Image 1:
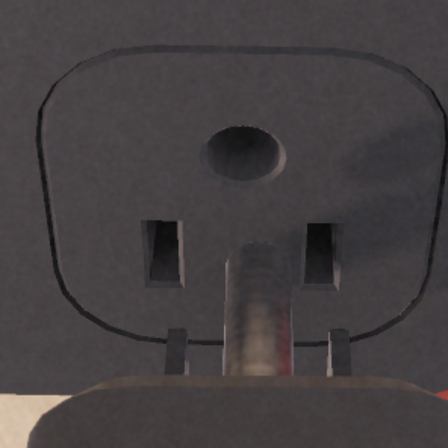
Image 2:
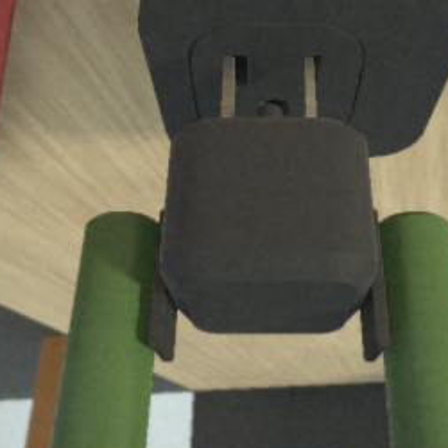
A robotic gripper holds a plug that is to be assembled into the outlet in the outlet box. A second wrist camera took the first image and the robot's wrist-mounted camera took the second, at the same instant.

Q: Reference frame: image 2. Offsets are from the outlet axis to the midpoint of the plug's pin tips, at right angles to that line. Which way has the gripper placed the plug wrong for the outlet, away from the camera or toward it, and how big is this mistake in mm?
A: Toward the camera, 6.1 mm.
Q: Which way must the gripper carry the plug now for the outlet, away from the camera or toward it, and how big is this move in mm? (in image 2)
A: Away from the camera, 6.1 mm.
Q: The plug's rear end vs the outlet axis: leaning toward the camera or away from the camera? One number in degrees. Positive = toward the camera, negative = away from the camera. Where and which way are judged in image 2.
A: 0
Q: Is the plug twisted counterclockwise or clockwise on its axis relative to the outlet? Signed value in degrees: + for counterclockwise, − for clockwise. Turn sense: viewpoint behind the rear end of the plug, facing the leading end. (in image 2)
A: 1
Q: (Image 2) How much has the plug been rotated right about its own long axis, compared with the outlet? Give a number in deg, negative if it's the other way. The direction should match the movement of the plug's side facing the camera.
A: -1
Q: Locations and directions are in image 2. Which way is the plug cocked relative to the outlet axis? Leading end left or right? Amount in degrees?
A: 0°
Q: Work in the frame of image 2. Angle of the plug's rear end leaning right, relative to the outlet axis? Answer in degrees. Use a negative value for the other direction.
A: 0
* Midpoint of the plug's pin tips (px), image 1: (258, 309)
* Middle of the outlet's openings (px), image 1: (242, 212)
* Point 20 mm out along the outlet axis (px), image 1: (235, 440)
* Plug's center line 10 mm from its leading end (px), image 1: (257, 421)
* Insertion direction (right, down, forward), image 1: [0.01, -0.60, 0.80]
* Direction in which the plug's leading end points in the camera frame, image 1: [0.01, -0.60, 0.80]
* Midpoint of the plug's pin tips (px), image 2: (268, 88)
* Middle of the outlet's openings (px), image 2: (275, 90)
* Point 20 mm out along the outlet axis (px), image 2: (277, 184)
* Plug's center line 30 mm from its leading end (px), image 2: (268, 250)
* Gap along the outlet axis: 4.5 mm
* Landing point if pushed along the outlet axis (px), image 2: (268, 68)
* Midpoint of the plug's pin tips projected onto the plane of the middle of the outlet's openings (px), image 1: (259, 264)
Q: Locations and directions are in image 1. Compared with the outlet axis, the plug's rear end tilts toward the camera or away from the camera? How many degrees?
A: 0°
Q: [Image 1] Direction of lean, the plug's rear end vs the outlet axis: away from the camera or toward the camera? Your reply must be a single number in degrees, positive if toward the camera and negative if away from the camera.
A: 0
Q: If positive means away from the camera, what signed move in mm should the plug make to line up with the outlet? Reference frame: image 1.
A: -6.0 mm
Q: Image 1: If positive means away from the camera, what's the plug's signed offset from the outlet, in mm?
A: +6.0 mm
